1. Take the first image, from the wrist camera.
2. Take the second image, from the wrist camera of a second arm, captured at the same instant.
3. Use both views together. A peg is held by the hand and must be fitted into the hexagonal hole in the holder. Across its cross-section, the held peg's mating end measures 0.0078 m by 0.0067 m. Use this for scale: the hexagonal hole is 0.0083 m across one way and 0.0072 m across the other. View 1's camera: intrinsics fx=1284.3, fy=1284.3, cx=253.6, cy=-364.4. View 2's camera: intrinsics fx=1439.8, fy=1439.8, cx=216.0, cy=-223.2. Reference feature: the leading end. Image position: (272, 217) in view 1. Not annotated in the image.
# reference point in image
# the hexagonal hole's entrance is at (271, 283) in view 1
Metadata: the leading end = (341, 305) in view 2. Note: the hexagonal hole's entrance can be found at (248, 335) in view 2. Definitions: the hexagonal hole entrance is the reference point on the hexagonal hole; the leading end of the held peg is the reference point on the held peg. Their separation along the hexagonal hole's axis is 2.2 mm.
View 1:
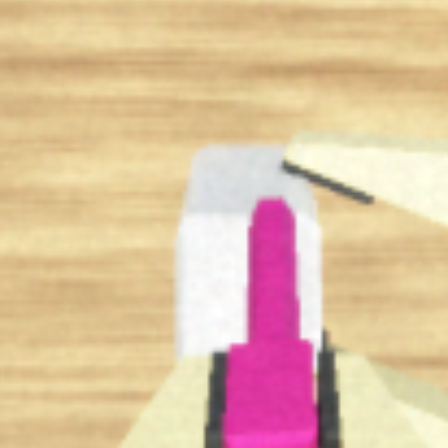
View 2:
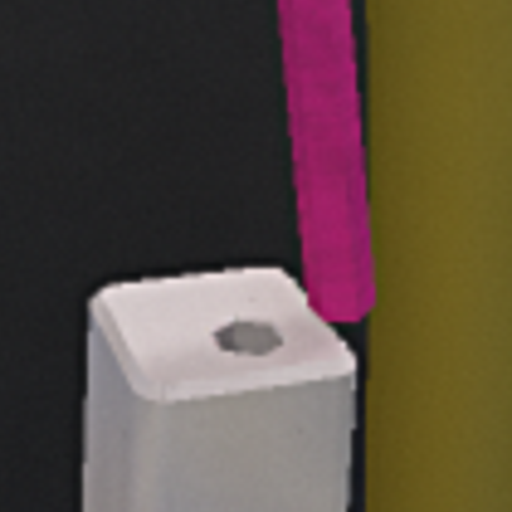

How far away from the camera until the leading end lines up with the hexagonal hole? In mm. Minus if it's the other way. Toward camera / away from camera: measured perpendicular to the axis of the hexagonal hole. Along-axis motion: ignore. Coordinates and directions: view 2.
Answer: -4
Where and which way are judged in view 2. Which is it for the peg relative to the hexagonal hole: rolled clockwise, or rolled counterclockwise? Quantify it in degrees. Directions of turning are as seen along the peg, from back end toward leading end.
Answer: 4° counterclockwise
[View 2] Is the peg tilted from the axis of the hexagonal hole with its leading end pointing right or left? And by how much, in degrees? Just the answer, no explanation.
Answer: 8° right
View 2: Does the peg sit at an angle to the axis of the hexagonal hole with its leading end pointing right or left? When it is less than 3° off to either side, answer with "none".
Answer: Right
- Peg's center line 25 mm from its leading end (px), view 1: (272, 291)
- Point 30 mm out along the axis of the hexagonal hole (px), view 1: (273, 353)
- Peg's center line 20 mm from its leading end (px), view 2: (326, 140)
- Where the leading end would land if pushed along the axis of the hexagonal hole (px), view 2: (340, 323)
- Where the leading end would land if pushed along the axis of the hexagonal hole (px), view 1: (272, 213)
